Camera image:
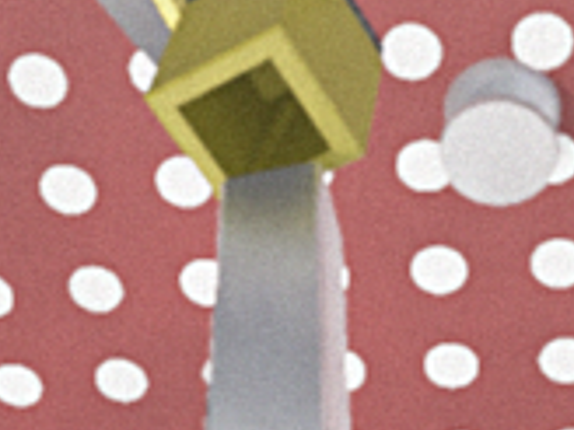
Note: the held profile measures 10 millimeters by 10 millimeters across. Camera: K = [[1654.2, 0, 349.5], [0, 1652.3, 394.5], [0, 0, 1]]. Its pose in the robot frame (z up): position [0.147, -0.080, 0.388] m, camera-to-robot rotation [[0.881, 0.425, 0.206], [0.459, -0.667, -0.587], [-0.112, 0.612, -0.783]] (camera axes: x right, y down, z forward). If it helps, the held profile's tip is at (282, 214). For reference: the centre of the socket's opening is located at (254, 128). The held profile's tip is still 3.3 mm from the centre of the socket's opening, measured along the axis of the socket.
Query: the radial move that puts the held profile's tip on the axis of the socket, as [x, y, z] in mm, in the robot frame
[-6.1, 5.3, 0.0]

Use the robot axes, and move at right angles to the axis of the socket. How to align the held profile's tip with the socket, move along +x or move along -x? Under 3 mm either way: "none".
-x
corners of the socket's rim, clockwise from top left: (174, 107), (270, 56), (332, 149), (238, 195)

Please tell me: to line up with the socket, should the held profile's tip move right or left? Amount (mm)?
4.9 mm left

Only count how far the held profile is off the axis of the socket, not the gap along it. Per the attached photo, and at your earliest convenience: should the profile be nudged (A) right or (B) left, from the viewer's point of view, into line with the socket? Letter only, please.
B

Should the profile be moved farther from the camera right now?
No

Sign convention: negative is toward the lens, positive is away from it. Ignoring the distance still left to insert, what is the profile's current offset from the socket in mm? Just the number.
6.4

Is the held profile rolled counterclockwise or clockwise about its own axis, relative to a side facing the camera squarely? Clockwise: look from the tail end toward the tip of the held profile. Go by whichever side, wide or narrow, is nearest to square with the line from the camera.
counterclockwise

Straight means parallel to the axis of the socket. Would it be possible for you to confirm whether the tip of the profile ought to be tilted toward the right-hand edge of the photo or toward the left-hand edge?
It ought to be tilted toward the right-hand edge.

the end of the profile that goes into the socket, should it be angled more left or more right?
right
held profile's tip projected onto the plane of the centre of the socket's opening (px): (286, 197)

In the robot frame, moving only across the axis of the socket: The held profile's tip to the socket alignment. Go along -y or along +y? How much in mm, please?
5.3 mm +y
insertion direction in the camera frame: [0.10, -0.61, 0.79]

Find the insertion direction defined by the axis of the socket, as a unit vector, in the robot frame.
[-0.01, -0.01, -1.00]
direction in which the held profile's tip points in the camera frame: [-0.03, -0.61, 0.79]

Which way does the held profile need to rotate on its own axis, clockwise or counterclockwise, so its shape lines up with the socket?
counterclockwise

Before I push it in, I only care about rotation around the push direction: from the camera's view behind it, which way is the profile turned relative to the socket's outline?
Clockwise
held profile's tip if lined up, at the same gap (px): (248, 144)

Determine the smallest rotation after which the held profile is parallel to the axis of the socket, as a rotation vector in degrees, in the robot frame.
[3, -7, 0]
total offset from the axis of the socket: 8.1 mm
